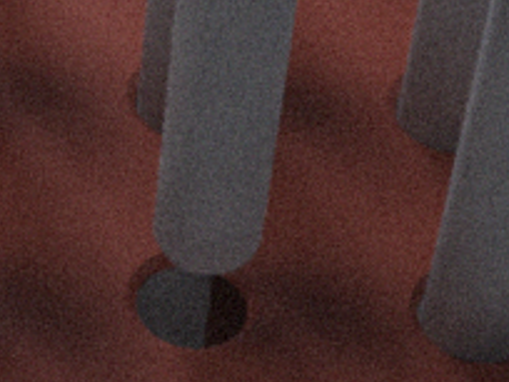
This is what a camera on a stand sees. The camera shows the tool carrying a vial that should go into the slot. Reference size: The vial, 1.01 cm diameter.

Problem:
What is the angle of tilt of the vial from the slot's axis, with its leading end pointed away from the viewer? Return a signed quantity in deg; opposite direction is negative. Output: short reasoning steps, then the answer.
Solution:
Leading end at (206, 237)
20 mm back along its center line: (225, 87)
If it were straight, that would be at (225, 87)
The difference has a component of 0.0 px away from the viewer
At about 8.11 px/mm, that's 0.0 / 8.11 = 0.0 mm
Its top leans asin(0.0 / 20) = 0° that way
=> 0
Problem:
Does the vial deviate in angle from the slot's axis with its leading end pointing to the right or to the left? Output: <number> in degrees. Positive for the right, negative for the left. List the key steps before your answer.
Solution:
Leading end at (206, 237)
20 mm back along its center line: (225, 87)
If it were straight, that would be at (225, 87)
The difference has a component of 0.0 px to the right
At about 11.52 px/mm, that's 0.0 / 11.52 = 0.0 mm
Its top leans asin(0.0 / 20) = 0° that way
=> 0
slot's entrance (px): (192, 298)
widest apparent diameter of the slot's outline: 113 px
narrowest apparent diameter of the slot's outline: 87 px
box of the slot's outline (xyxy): [136, 255, 248, 343]
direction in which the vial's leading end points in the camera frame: [-0.01, 0.73, 0.68]
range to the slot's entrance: 23.3 cm
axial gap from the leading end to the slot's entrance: 7.8 mm
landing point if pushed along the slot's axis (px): (199, 291)
